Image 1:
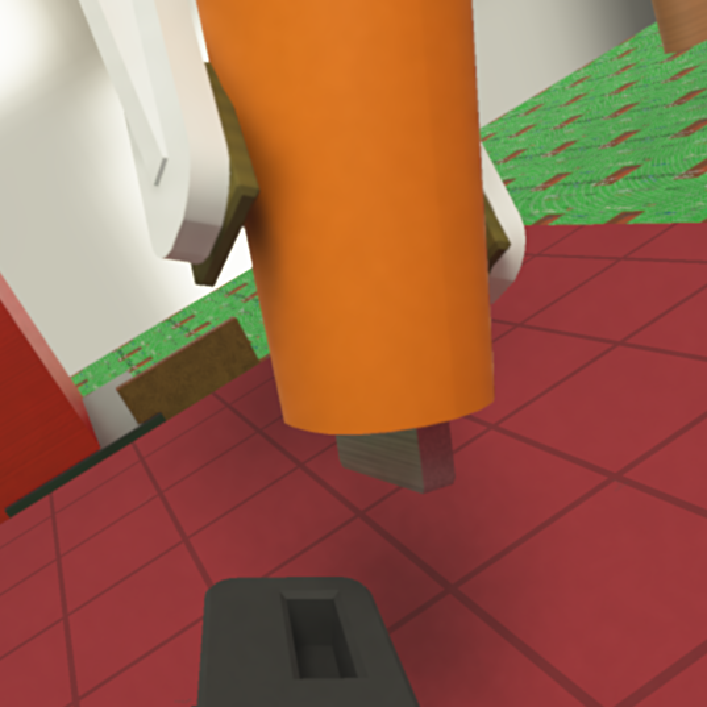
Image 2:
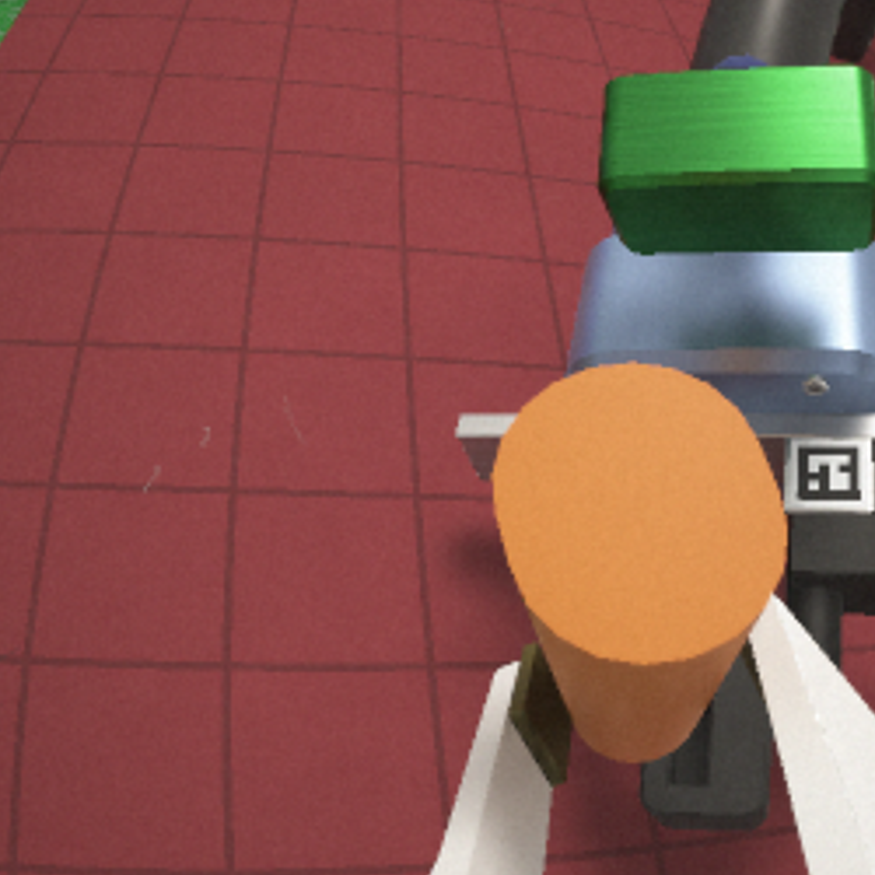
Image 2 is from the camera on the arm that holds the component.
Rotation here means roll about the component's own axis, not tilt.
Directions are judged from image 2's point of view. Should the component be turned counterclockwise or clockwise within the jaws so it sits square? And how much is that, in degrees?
Counterclockwise, 2°
